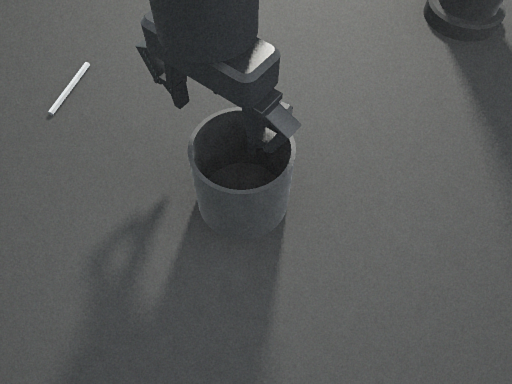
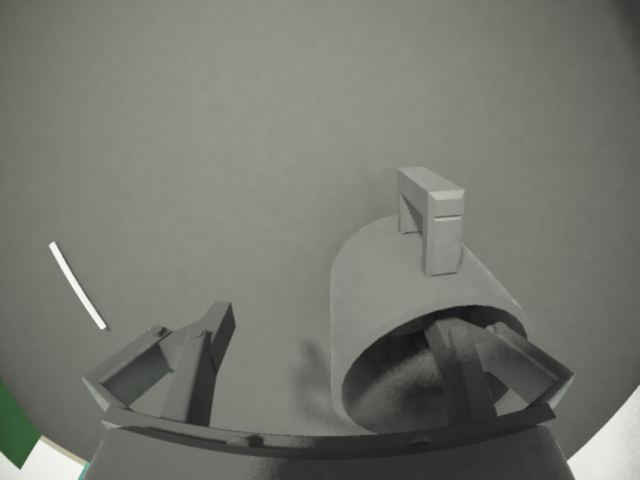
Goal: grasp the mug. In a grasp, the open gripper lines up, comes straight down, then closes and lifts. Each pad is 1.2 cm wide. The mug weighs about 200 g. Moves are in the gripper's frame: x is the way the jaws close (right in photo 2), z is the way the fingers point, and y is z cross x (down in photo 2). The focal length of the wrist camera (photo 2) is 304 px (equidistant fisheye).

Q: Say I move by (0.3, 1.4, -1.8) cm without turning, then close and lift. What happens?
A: It's held firmly, and lifts cleanly.
